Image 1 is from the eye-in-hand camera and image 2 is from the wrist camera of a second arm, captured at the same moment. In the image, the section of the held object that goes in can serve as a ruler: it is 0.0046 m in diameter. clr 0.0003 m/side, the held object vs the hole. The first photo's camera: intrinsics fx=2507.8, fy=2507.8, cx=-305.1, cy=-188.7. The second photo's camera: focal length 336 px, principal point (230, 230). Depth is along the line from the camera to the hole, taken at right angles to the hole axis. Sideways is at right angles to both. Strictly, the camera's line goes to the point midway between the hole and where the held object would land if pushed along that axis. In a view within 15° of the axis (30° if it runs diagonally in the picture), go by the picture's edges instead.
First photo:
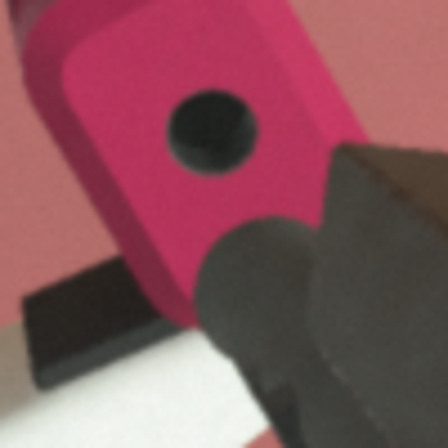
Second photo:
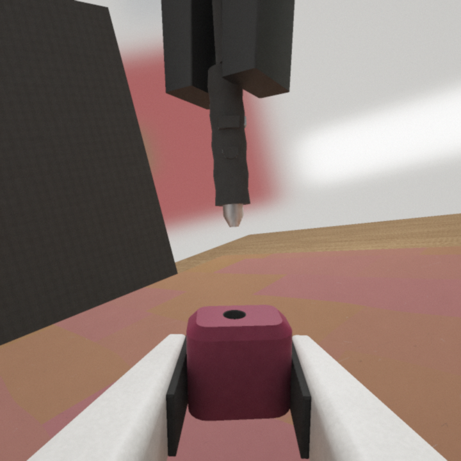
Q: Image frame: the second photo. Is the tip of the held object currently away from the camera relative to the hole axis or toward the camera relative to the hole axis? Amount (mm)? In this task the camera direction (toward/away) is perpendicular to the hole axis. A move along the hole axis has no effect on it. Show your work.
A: The second photo: tip at (234, 226), hole at (234, 314)
The first photo: tip at (246, 269), hole at (211, 132)
Let g be the gap along the axis, d the offset away from the second photo's camera, and s the offset to the right in the second photo
s ≈ -0.1 mm
In the second photo it looks 19.4 mm out along the axis: 0.92 g + 0.39 d = 19.4
In the first photo it looks -1.1 mm across the axis (right is positive): 1.0 d + 0.06 s = -1.1
Solving: g = 21.6 mm, d = -1.1 mm
=> Toward, 1.1 mm
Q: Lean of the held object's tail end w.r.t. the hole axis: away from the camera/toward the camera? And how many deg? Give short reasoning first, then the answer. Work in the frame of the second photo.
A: If it were straight, the held object would be seen about 82° from end-on
It's seen about 90° from end-on
Its tail end leans 90 - 82 = 8° away from the camera, so its tip points toward the camera
=> Away, 8 deg
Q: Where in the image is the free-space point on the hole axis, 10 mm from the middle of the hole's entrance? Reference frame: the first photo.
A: (235, 188)
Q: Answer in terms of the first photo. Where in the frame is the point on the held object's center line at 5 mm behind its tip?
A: (271, 293)
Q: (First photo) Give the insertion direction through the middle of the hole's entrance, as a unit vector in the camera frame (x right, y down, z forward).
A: [0.07, -0.19, 0.98]
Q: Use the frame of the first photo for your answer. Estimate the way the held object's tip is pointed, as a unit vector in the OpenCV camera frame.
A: [-0.04, -0.07, 1.00]
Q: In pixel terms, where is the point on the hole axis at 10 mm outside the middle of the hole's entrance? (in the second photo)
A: (234, 274)
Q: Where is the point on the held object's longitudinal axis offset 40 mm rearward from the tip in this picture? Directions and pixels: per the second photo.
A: (223, 51)
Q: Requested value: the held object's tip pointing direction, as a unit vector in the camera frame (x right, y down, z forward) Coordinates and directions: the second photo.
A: [0.06, 1.00, 0.01]
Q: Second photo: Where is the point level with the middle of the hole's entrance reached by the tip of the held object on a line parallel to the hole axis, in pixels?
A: (234, 316)
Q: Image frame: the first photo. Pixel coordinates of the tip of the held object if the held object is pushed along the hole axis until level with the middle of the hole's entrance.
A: (194, 139)
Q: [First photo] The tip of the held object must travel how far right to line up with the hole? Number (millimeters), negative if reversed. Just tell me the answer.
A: 1.1
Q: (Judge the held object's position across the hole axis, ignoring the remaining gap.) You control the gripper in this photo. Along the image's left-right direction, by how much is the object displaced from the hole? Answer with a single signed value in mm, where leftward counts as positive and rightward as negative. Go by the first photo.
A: +1.1 mm
